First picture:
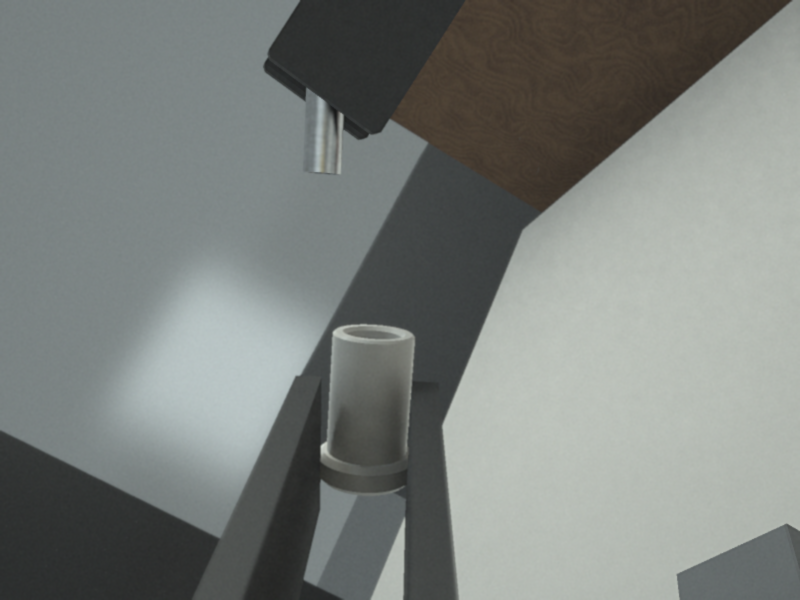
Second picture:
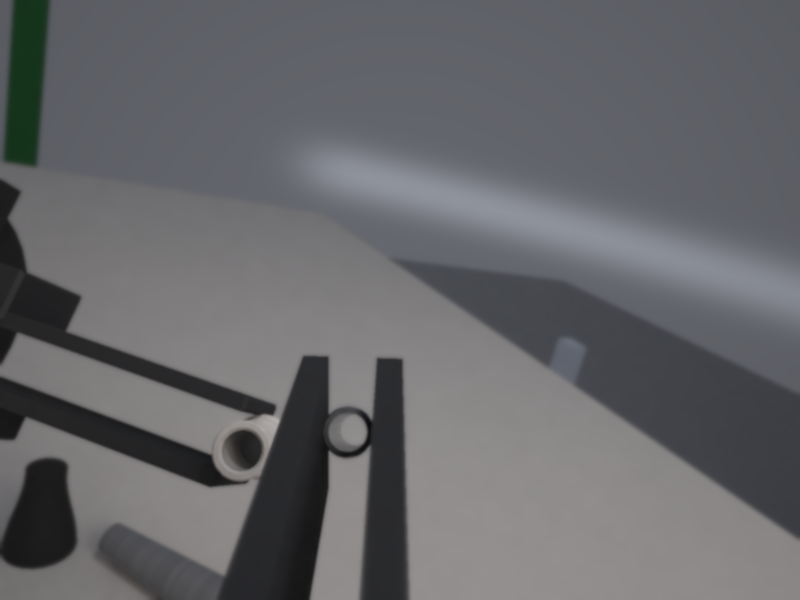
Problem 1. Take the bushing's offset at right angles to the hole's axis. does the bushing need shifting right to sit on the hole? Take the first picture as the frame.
yes
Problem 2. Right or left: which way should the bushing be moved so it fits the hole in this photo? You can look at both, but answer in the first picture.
right
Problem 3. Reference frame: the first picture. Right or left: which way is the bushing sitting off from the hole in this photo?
left
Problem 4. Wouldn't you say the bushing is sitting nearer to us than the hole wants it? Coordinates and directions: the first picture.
No
